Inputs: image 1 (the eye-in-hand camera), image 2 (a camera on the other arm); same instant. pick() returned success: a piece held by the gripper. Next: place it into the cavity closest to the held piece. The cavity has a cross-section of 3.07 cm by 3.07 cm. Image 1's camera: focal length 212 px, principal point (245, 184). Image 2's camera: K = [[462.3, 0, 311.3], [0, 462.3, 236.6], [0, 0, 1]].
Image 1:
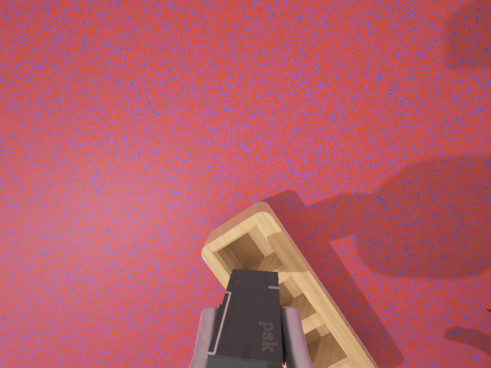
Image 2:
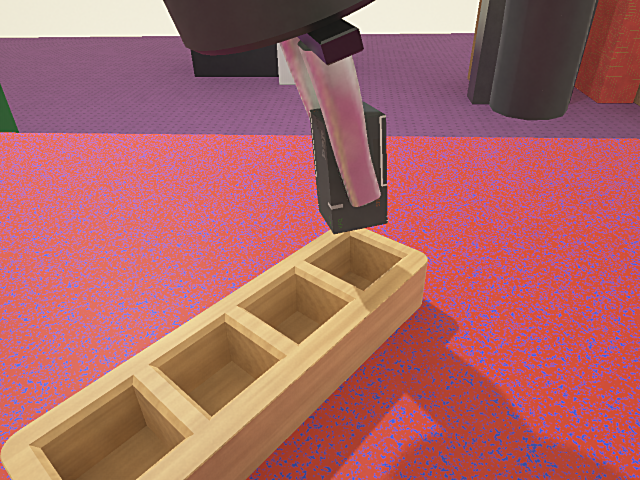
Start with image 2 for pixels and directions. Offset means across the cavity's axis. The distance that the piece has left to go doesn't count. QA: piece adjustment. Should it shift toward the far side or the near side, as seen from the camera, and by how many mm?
Far side, 3.8 mm

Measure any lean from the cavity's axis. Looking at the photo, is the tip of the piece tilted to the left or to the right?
To the right.

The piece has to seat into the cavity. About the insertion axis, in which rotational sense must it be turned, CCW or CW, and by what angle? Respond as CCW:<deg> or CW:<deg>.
CCW:34

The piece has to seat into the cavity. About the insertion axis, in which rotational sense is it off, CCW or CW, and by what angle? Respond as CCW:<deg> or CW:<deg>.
CW:34

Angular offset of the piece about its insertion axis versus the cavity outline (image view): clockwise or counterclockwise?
clockwise

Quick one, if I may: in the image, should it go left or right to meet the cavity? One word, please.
right

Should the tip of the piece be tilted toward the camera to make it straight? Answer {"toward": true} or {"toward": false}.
{"toward": false}
